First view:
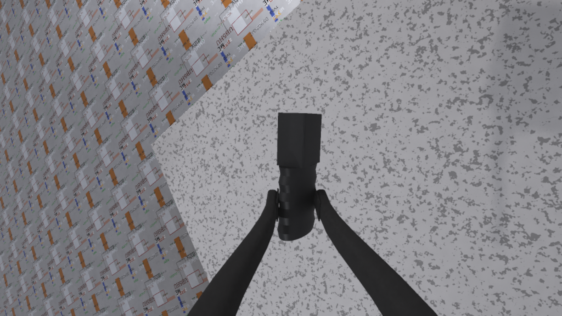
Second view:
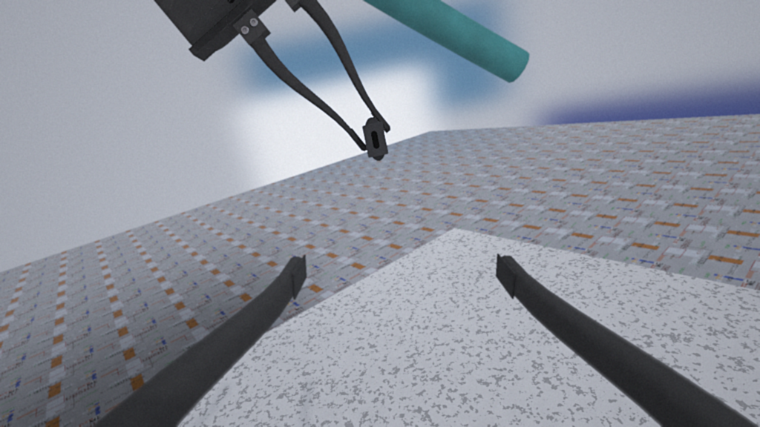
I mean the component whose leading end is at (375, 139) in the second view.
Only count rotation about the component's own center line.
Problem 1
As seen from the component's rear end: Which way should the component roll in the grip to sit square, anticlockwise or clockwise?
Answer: Clockwise

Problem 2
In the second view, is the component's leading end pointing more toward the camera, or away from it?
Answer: Toward

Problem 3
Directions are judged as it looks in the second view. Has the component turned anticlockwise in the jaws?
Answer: No
